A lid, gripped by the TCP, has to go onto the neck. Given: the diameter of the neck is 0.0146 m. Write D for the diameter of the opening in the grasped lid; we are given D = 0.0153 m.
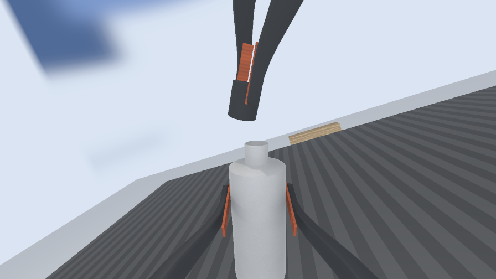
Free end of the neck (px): (256, 143)
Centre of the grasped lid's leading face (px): (241, 116)
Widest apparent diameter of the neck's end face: 24 px
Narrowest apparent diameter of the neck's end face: 6 px
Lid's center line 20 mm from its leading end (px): (247, 87)
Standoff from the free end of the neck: 14.2 mm
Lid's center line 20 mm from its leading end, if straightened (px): (240, 87)
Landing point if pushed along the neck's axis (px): (242, 136)
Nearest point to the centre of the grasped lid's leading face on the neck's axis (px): (255, 120)
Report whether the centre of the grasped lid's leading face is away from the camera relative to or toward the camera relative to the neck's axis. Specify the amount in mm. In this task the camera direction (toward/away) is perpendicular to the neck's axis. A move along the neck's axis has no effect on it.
Can't tell exactly from this view: somewhere between 17.0 mm away and 28.0 mm away. I'd look again from closer, or from another side.
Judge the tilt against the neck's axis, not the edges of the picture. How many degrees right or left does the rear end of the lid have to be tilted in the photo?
13° left.
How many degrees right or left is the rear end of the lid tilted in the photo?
13° right.
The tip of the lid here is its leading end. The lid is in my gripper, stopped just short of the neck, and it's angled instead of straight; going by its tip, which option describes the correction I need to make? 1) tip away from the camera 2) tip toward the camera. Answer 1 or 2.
2
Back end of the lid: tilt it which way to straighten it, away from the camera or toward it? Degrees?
Away from the camera, 7°
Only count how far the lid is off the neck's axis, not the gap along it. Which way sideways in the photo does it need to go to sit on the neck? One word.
right
